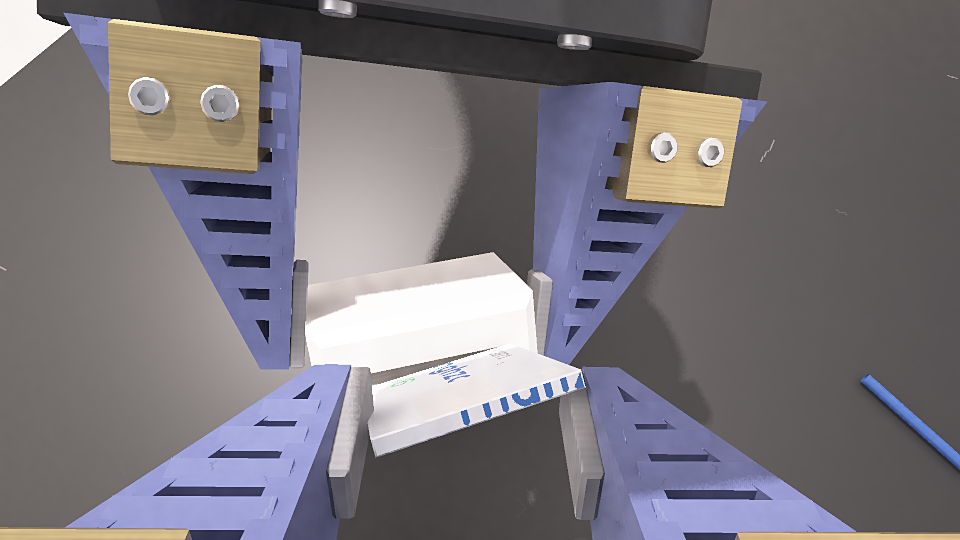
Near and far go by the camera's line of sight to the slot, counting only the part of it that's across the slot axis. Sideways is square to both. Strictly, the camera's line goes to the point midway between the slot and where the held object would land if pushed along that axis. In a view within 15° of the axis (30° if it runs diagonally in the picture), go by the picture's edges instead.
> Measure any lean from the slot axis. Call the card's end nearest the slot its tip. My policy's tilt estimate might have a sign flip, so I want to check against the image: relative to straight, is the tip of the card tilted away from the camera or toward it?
The tip is tilted away from the camera.
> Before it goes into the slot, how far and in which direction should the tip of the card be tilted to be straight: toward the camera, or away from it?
18° toward the camera
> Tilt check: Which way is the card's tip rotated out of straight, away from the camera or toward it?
The tip is rotated 18° away from the camera.
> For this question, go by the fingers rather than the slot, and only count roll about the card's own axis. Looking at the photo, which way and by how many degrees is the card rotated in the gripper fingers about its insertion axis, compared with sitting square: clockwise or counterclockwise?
counterclockwise, 16°
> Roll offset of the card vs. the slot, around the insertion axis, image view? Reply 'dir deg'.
ccw 5
